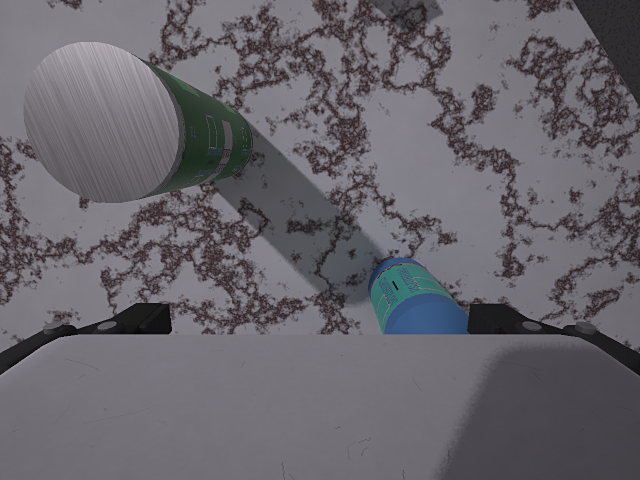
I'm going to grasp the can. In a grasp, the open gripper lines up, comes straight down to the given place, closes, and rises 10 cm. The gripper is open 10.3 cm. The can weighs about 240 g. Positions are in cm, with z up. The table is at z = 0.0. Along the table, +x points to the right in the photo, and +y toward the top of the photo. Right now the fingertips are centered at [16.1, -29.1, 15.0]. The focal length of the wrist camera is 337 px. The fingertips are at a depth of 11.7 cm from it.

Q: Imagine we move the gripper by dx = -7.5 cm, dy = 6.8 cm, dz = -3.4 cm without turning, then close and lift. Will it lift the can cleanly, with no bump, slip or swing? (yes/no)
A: yes
